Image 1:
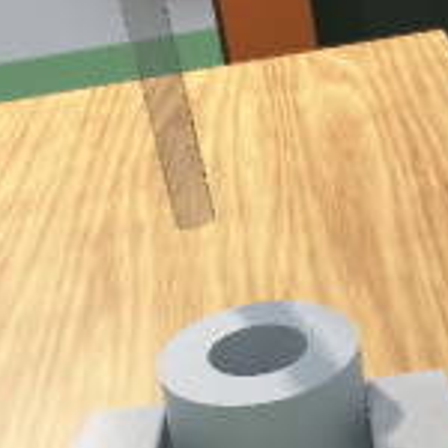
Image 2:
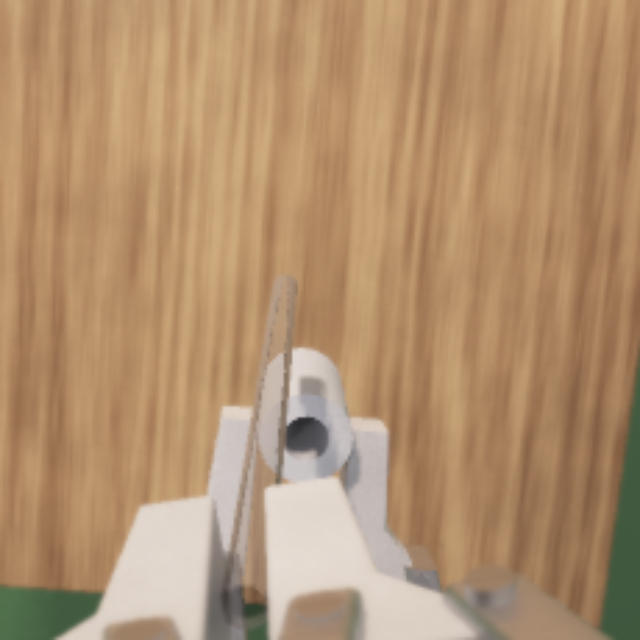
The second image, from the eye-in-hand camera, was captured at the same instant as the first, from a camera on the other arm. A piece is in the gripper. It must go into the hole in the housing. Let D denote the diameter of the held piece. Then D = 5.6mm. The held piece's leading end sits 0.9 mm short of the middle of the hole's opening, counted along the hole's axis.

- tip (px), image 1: (195, 220)
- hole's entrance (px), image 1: (257, 349)
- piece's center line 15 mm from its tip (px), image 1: (170, 118)
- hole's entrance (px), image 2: (305, 438)
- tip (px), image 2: (285, 286)
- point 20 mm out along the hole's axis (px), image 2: (309, 473)
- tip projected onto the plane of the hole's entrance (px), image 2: (285, 285)
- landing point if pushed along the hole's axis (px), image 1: (196, 226)

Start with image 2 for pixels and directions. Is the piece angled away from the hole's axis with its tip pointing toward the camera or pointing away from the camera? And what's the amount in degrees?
toward, 1 degree

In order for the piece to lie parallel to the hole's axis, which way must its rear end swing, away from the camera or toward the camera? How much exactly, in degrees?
toward, 1 degree

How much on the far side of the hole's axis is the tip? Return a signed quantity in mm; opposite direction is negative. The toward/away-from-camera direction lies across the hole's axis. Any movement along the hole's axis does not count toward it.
-36.9

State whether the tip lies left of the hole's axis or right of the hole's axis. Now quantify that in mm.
left, 1.5 mm

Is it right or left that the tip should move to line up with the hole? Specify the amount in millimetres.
right, 1.5 mm

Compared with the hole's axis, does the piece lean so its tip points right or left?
right

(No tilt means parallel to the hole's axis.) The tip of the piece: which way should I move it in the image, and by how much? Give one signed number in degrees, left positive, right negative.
3°
